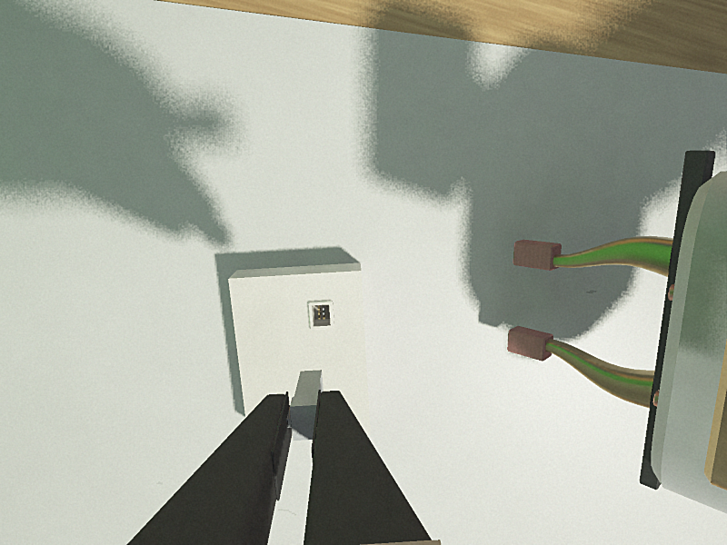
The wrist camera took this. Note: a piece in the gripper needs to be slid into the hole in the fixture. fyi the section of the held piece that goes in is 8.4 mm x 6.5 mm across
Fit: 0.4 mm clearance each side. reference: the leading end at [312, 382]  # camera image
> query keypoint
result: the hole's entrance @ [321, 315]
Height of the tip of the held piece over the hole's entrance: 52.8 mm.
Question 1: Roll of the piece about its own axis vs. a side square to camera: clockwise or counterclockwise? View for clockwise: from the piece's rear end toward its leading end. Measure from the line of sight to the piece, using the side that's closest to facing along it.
Counterclockwise
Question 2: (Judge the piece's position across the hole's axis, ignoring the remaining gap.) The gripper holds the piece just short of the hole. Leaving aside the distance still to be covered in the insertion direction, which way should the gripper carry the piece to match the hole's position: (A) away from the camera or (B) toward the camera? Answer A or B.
B
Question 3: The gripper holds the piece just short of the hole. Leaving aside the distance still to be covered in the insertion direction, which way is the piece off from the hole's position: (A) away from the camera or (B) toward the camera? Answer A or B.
A
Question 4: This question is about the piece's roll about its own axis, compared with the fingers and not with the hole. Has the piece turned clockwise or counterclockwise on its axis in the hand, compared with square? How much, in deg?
0 degrees
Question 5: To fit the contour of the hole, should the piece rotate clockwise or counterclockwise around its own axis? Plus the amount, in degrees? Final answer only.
0 degrees
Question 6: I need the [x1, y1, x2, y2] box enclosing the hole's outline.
[311, 304, 330, 326]
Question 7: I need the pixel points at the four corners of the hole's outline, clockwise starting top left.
[311, 305], [329, 304], [330, 325], [313, 326]
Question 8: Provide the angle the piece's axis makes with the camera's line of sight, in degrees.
27 degrees
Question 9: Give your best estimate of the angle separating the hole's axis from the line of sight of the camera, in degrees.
19 degrees
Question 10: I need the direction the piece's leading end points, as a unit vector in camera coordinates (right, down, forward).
[-0.02, -0.23, 0.97]
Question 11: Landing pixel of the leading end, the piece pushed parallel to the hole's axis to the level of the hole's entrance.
[321, 324]
